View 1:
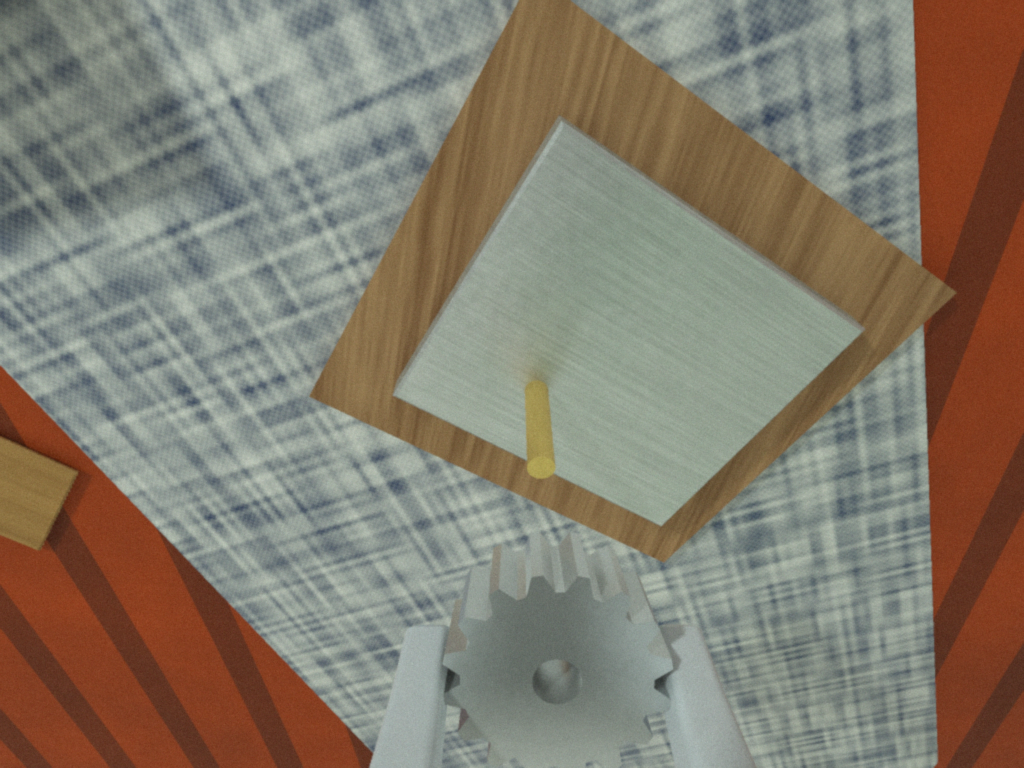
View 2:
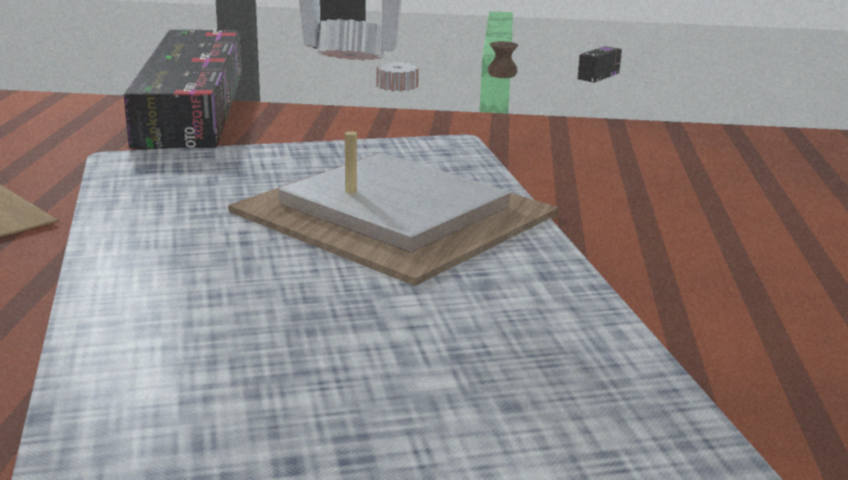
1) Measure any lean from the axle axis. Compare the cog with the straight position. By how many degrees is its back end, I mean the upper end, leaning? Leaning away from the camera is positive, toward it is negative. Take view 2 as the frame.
+21°

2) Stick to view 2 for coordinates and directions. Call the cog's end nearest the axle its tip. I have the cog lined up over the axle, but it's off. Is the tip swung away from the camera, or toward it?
Toward the camera.

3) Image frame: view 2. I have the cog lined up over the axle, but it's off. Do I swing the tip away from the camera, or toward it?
Away from the camera.

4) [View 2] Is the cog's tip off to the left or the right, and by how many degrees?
The left, 4°
